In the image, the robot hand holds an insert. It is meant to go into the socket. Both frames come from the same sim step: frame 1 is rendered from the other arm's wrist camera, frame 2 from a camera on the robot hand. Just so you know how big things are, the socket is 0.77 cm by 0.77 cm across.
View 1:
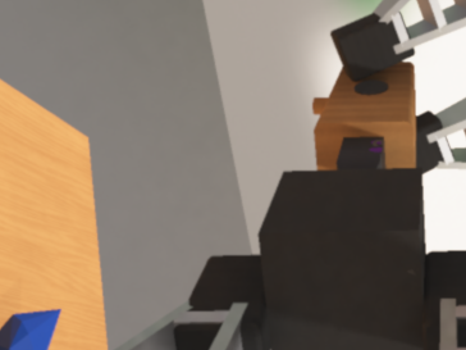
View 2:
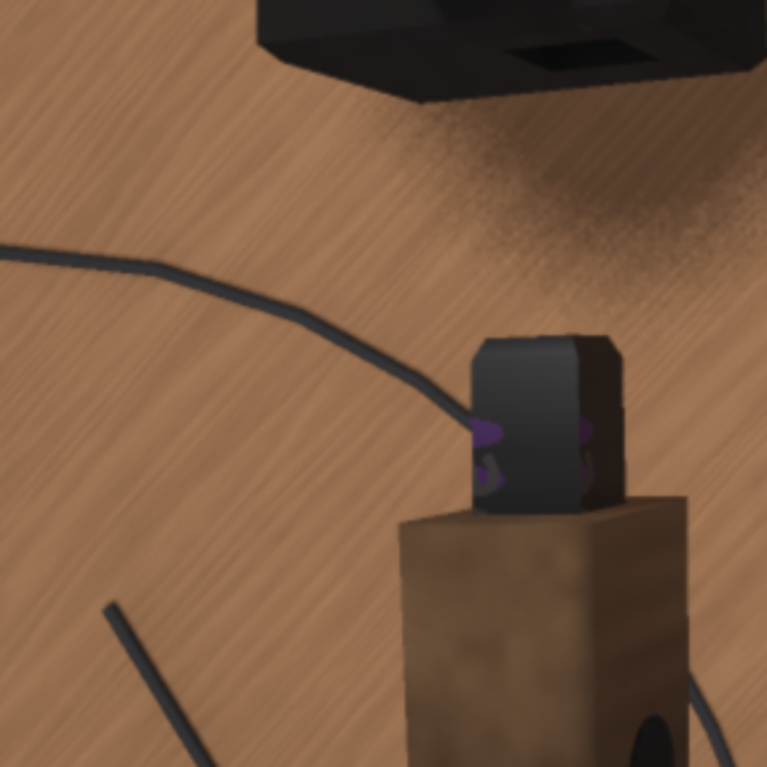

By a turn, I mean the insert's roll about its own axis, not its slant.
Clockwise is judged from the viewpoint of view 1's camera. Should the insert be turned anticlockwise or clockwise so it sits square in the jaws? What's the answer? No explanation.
Anticlockwise
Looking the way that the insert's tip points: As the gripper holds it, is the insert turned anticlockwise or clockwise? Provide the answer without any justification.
Anticlockwise
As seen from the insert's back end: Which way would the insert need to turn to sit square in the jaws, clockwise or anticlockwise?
Clockwise
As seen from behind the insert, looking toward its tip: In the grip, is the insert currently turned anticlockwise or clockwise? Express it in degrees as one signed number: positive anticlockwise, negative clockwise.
17
